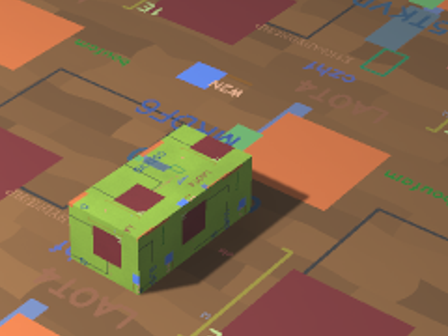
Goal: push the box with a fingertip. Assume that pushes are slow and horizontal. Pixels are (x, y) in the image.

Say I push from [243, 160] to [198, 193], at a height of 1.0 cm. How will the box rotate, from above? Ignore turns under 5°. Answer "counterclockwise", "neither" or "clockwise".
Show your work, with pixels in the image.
In the image, it goes mostly left.
The center of mass is at [162, 206]. Projected to the push's height, it's at [162, 218].
The push's line passes through the center of mass.
Pushing left, through the center of mass, slides it with almost no turn.
Answer: neither
